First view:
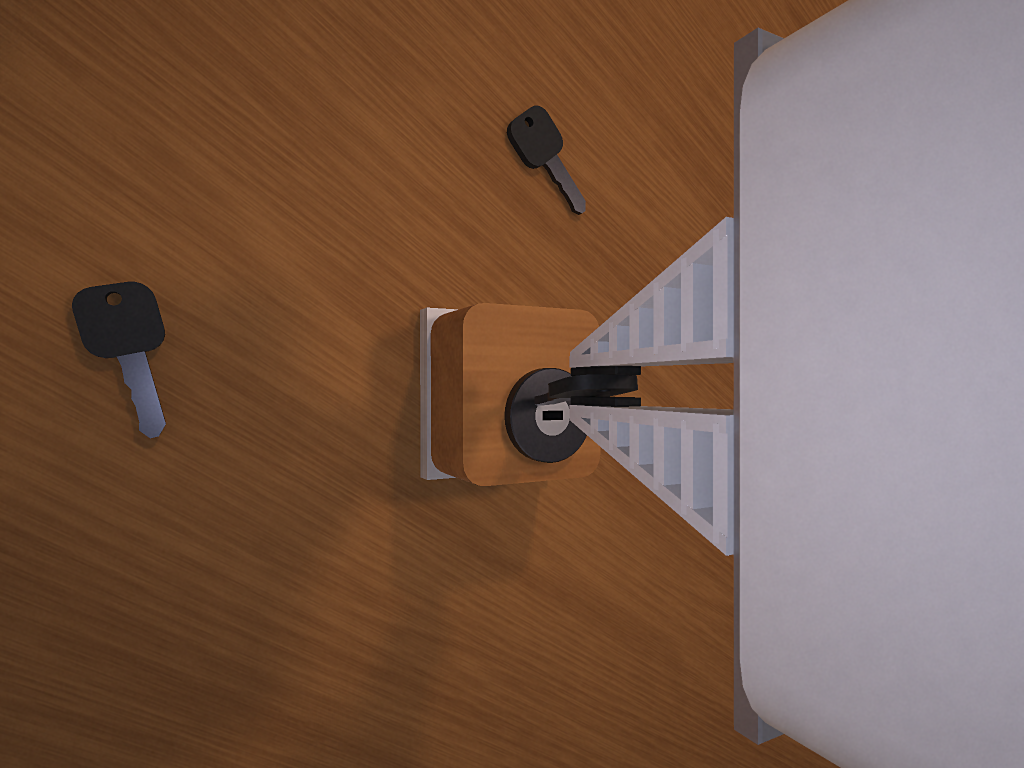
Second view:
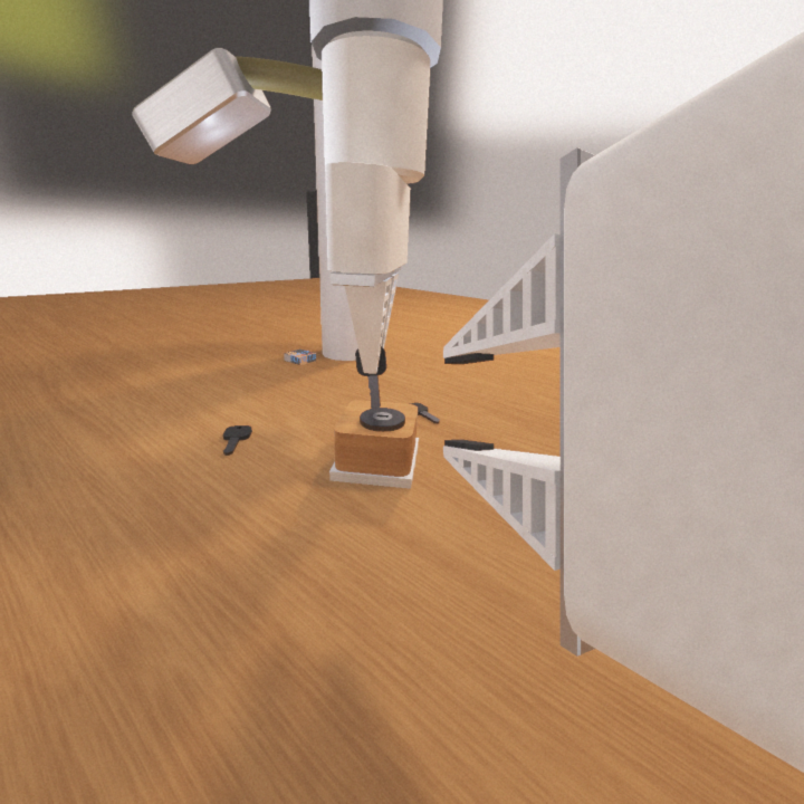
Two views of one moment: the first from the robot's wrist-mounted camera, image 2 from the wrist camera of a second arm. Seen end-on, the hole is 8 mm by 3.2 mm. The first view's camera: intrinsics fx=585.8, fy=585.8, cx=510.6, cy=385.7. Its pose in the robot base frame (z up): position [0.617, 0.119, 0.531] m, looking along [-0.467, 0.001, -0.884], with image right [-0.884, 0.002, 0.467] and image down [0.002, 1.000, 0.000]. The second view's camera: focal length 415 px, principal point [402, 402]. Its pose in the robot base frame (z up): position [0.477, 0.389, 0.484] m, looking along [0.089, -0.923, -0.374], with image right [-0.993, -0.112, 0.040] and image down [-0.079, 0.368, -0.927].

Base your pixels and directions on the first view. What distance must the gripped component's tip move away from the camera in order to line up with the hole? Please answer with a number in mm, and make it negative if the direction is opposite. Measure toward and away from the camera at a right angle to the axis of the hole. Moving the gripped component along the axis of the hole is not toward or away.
6.1
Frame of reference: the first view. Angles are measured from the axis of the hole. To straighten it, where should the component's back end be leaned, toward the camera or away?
It should be leaned away from the camera.
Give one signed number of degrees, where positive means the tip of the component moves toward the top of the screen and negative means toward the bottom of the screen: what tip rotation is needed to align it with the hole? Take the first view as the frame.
7
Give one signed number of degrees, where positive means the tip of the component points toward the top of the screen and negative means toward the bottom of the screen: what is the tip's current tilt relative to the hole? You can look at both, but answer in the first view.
-7
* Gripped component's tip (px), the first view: [540, 401]
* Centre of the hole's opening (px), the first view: [552, 415]
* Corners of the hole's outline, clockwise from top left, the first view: [542, 410], [563, 410], [563, 419], [542, 420]
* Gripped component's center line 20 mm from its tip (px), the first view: [567, 393]
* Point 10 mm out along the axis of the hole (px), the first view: [569, 416]
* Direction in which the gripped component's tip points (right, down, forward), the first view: [-0.35, 0.13, 0.93]
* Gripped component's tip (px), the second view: [375, 410]
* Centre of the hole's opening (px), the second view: [382, 416]
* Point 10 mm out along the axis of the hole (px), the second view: [383, 402]
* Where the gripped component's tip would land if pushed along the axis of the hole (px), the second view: [375, 412]
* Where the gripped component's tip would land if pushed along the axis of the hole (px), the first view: [537, 401]
